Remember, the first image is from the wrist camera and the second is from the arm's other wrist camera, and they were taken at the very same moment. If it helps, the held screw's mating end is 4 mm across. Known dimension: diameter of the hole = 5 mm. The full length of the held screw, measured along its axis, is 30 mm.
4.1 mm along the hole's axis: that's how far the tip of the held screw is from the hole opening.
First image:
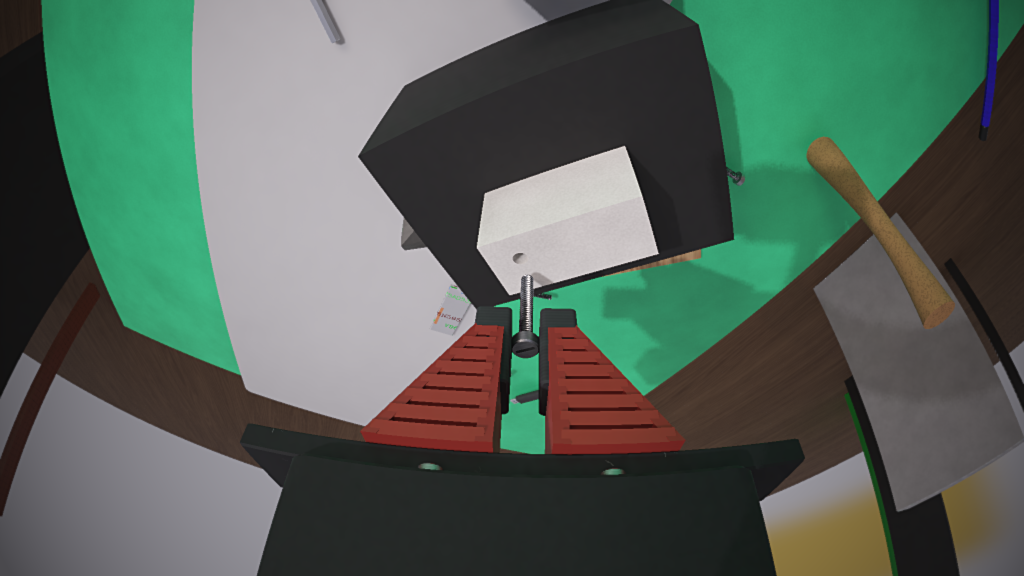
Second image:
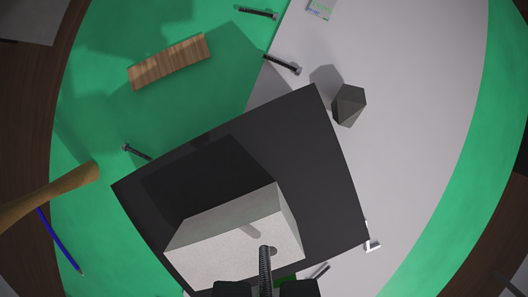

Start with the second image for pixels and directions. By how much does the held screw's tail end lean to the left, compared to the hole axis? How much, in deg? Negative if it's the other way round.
0
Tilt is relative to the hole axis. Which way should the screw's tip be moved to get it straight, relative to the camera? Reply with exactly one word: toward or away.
away
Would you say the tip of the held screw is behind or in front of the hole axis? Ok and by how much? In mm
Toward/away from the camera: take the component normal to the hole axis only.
4.8 mm in front
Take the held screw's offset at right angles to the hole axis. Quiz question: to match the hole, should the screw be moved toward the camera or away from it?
Away from it
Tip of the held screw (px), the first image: (527, 278)
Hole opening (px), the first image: (520, 258)
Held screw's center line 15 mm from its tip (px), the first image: (526, 311)
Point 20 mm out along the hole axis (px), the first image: (518, 307)
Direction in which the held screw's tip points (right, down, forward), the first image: [0.03, -0.64, 0.77]
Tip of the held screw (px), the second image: (264, 248)
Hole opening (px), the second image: (270, 251)
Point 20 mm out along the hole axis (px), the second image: (272, 290)
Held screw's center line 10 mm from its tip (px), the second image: (264, 270)
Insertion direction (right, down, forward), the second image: [-0.03, -0.20, 0.98]
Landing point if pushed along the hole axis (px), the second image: (264, 241)
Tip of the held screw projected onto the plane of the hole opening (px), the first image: (527, 269)
